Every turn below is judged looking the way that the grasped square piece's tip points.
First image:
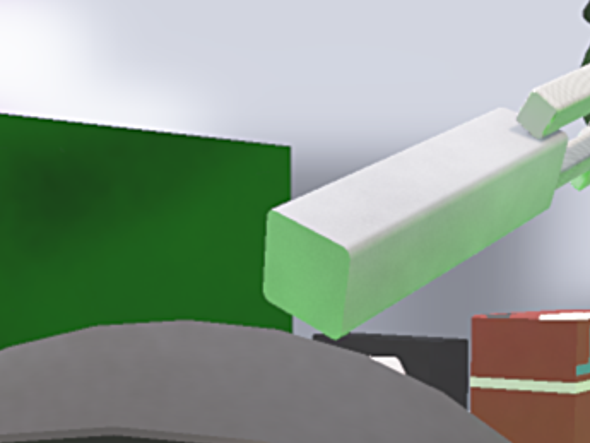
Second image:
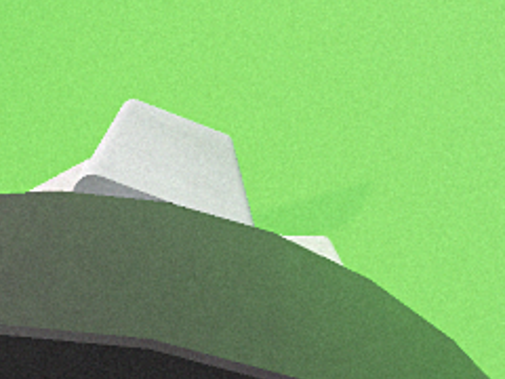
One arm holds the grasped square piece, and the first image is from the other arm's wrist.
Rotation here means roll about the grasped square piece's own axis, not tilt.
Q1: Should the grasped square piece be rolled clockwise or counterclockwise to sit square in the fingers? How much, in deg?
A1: Counterclockwise, 20°
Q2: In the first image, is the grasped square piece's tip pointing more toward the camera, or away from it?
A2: Toward
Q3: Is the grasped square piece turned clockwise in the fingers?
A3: Yes
